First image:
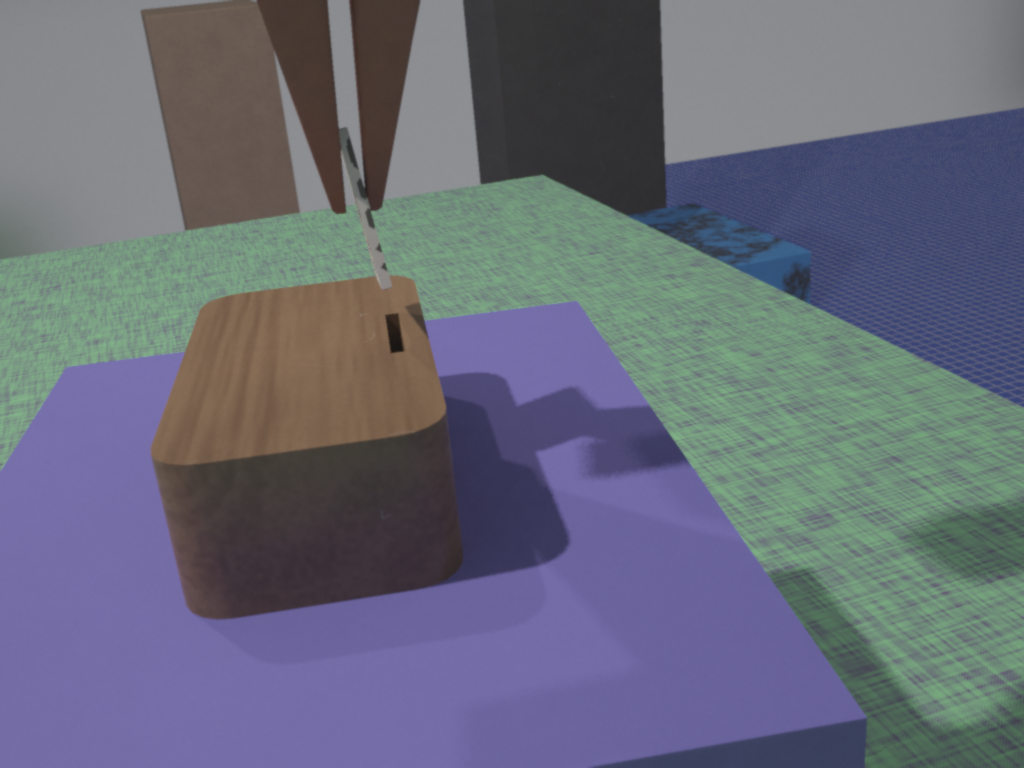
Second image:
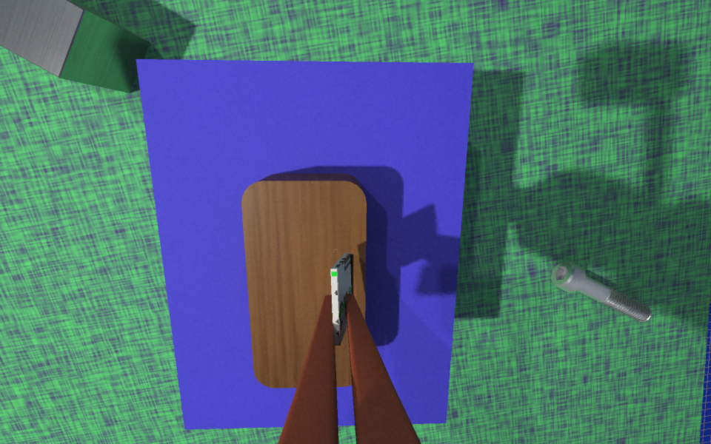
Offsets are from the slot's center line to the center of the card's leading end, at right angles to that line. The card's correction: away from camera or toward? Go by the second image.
Away from the camera.
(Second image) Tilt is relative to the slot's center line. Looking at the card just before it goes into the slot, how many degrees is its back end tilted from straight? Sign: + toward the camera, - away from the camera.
+10.0°
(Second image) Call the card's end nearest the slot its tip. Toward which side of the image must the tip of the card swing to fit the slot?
Left
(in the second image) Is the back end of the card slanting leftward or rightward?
It slants leftward.
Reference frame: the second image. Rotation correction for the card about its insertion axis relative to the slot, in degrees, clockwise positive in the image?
+2.6
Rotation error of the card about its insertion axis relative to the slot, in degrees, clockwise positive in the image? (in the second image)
-2.6
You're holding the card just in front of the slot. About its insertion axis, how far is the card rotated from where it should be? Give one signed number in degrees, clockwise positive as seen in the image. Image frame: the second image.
-2.6°
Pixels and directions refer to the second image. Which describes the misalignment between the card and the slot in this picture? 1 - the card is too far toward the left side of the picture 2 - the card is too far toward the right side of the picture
1
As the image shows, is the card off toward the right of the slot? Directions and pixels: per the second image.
No
